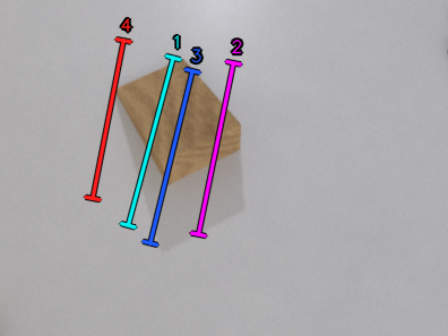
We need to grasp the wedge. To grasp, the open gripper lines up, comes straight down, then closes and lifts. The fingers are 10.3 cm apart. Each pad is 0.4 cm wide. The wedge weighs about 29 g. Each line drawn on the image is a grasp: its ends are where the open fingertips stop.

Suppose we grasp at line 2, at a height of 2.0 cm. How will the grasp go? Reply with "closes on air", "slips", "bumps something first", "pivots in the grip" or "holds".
slips
